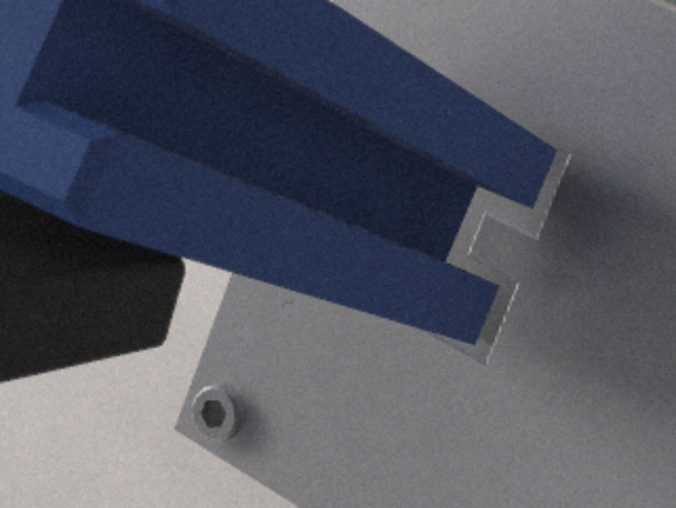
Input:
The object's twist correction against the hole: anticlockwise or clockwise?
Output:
The twist correction is clockwise.

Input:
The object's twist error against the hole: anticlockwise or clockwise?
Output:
The twist error is anticlockwise.

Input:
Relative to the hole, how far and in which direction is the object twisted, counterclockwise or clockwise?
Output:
It's twisted 4° counterclockwise.

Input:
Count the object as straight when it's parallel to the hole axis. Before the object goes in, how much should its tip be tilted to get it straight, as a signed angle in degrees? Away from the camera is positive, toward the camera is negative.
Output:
-7°

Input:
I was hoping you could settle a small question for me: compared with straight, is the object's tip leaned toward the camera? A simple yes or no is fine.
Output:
No

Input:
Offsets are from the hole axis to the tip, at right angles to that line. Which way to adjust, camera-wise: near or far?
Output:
Far.

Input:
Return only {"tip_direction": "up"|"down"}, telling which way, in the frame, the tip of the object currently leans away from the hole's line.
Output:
{"tip_direction": "down"}

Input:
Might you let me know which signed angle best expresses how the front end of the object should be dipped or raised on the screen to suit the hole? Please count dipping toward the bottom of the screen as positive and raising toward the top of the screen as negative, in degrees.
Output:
-13°

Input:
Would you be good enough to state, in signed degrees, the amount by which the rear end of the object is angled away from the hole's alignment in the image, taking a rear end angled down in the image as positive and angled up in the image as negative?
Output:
-13°
